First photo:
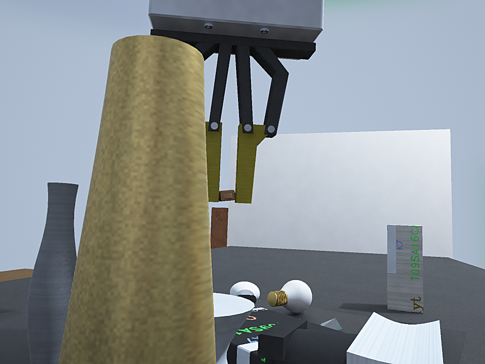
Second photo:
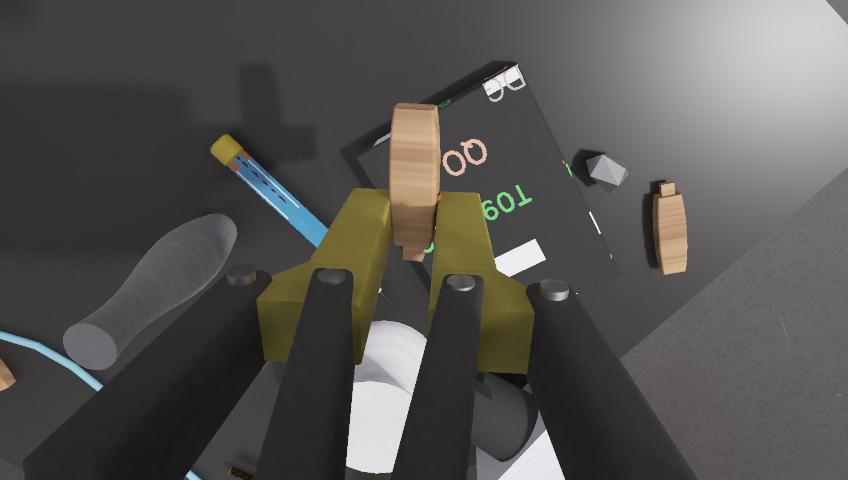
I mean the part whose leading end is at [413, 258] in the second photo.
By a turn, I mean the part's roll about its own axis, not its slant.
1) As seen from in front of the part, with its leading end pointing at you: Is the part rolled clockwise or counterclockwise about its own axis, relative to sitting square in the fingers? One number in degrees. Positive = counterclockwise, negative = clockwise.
7
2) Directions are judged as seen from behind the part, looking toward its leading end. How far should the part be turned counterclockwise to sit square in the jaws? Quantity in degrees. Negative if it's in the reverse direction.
7
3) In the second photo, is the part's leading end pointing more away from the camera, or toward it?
away
